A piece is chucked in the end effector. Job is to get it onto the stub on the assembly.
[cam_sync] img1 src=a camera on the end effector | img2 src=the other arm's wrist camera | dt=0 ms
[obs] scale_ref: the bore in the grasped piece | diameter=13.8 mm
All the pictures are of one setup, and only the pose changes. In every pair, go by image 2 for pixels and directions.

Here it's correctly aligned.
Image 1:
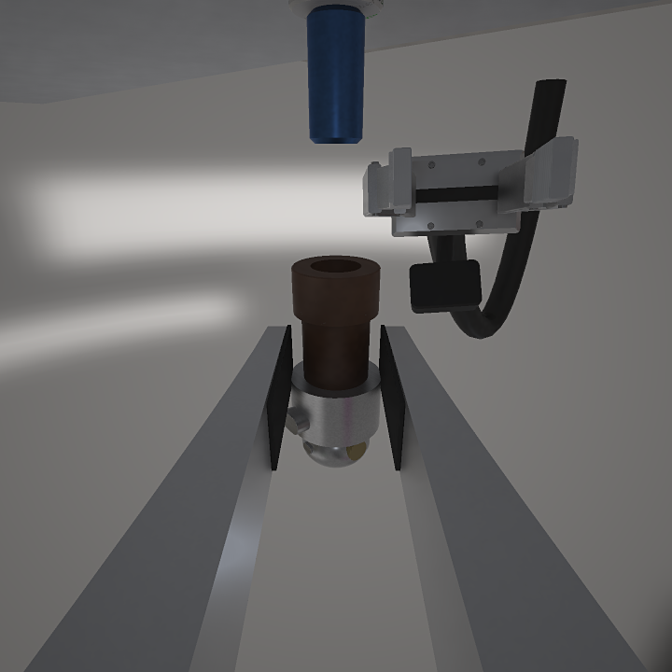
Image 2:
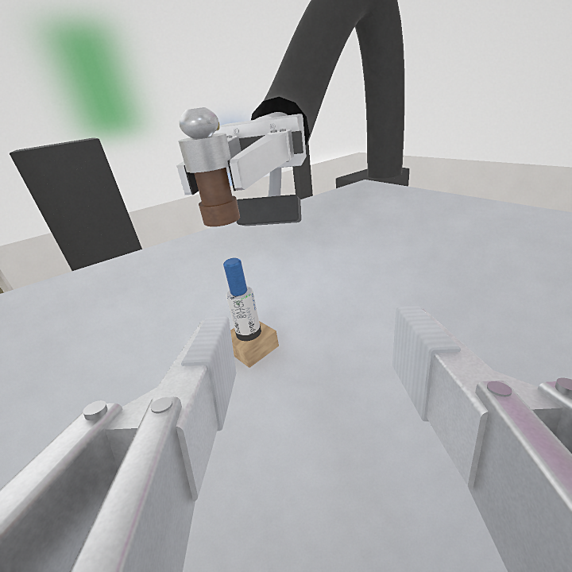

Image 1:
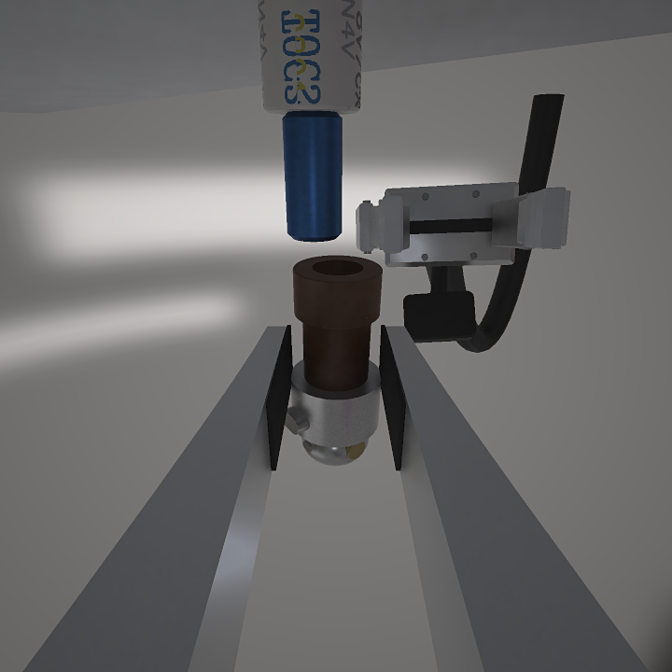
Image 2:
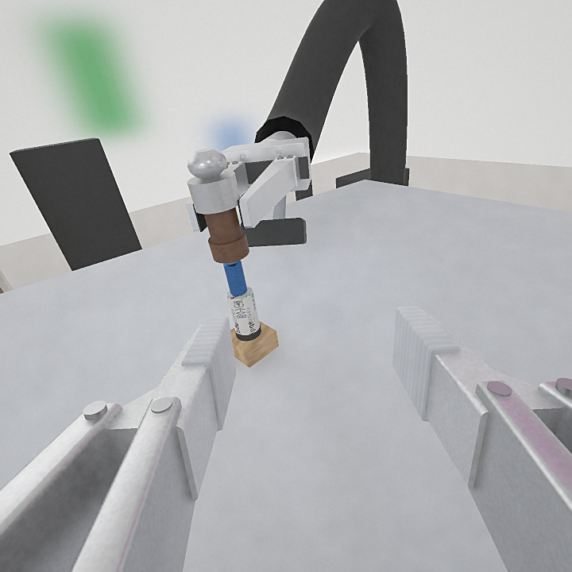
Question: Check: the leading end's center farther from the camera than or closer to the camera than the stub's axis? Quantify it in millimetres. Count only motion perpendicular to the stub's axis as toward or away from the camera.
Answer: closer, 12.1 mm

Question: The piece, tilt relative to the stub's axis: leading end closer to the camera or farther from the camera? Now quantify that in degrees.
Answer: farther, 2°
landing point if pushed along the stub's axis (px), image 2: (234,268)

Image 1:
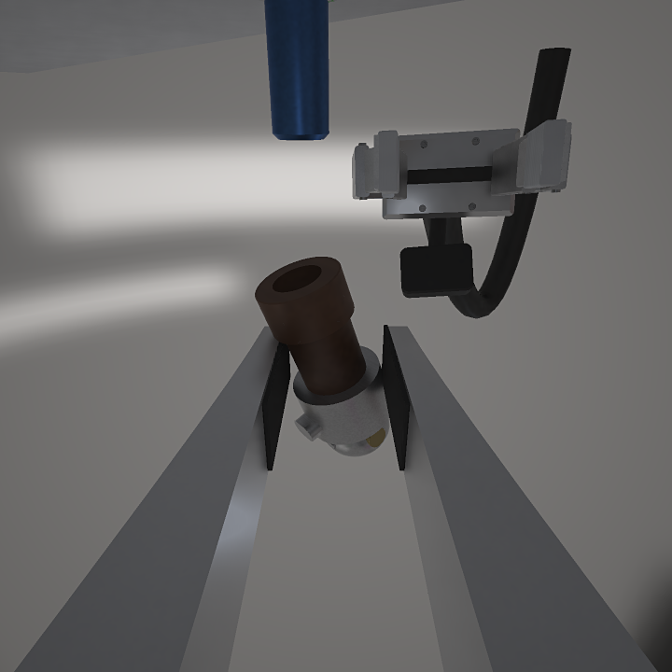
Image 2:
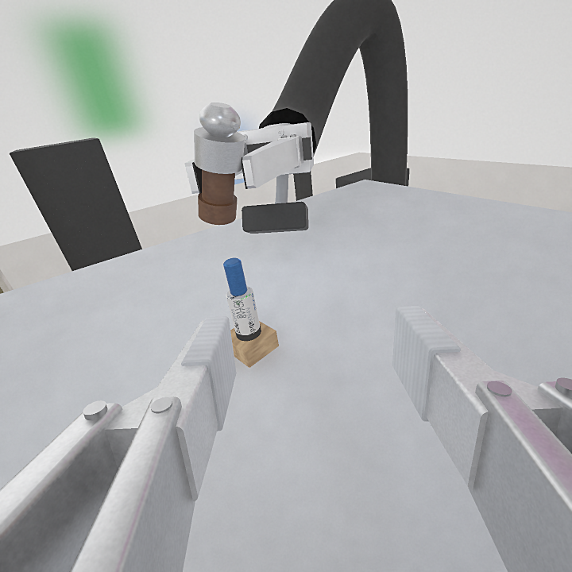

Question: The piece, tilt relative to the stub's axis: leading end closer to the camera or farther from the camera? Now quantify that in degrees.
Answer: farther, 13°
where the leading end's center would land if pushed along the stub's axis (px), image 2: (228,261)
